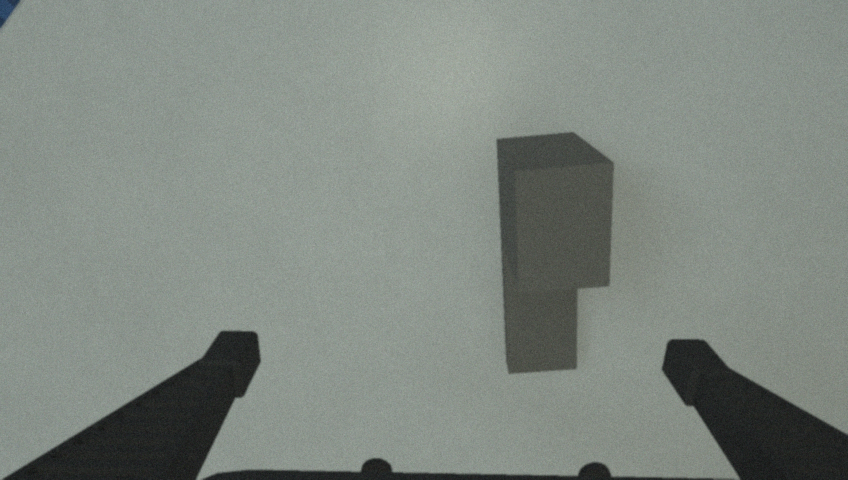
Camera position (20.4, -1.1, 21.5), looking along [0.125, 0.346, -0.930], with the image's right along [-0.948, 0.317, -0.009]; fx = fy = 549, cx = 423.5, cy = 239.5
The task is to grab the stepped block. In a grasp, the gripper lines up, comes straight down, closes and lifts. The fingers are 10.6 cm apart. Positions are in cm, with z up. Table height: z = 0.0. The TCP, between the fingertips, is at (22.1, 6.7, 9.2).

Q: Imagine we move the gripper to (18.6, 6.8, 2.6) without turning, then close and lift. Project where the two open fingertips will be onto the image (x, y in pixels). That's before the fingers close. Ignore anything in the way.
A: (397, 224) and (686, 229)

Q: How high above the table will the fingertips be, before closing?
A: 2.6 cm

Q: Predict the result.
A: It's held firmly, and lifts cleanly.

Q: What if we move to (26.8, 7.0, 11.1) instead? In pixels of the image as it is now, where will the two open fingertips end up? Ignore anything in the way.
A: (63, 453) and (501, 462)

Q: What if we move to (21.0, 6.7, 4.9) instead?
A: (327, 268) and (646, 274)

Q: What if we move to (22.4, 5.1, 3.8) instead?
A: (275, 226) and (583, 231)

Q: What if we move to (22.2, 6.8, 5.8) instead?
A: (288, 292) and (619, 298)

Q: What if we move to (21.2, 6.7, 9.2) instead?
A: (289, 339) and (695, 346)
